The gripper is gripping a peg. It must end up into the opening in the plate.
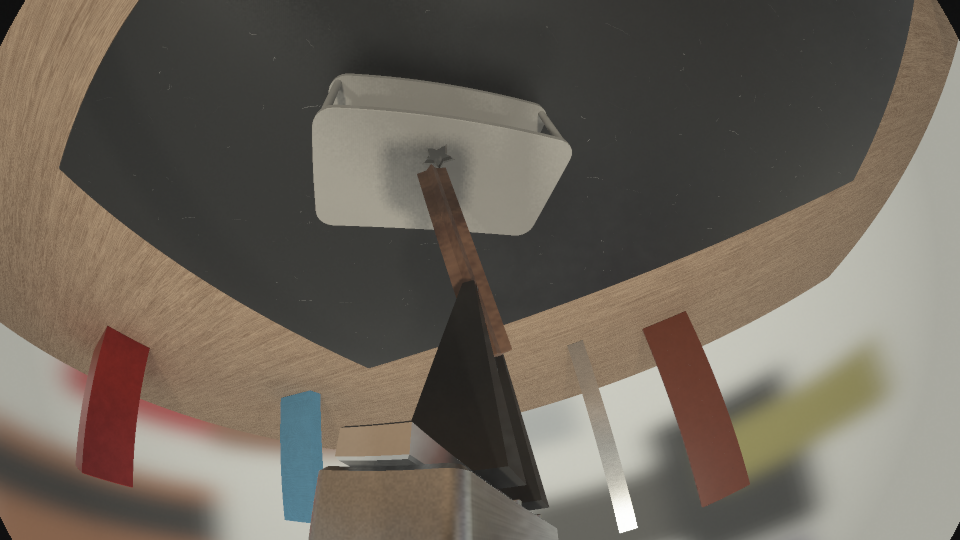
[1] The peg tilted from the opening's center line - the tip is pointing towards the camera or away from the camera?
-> towards
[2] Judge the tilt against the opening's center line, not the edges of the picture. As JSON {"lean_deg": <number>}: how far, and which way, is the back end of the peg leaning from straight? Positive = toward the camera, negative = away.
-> {"lean_deg": -15}
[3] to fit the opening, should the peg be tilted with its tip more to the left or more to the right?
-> right
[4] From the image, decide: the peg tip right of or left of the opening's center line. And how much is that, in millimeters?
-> 5 mm left
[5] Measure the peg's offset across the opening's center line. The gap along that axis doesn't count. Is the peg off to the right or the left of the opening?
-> It's off to the left.
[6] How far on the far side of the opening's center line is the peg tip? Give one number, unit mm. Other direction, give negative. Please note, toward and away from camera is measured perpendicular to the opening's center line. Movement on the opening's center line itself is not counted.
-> 1
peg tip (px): [431, 173]
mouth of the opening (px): [437, 157]
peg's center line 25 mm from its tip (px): [444, 212]
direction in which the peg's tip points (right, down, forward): [-0.32, -0.90, 0.30]
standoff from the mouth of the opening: 12 mm
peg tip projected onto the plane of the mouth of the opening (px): [429, 160]
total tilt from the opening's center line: 18°
